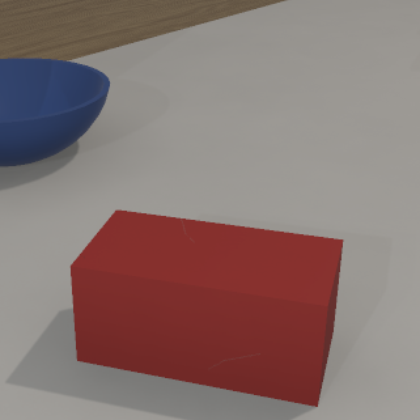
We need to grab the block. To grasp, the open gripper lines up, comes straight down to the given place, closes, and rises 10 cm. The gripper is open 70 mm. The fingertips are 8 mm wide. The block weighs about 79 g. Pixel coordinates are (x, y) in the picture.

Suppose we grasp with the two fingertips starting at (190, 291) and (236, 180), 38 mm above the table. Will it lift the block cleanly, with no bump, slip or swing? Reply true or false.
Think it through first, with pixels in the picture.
Way in: clear.
Between the pads: nothing. They close 5 mm short of it.
Answer: false
